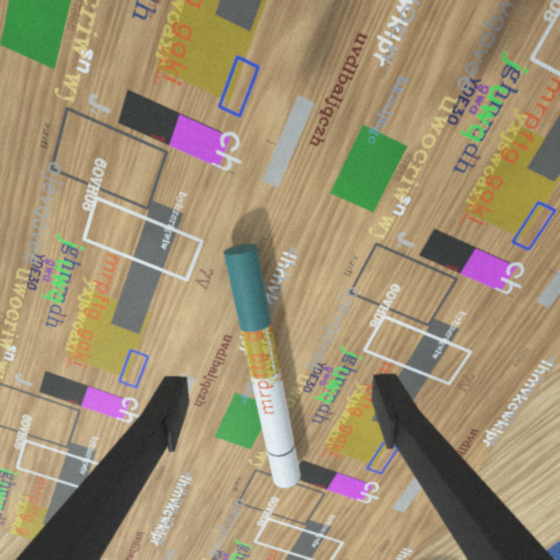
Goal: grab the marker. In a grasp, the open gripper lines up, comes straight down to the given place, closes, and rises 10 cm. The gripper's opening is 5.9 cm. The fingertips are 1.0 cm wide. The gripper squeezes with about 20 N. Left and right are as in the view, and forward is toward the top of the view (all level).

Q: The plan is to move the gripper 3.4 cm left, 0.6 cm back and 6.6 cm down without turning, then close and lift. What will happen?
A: The fingers miss it, and close on air.
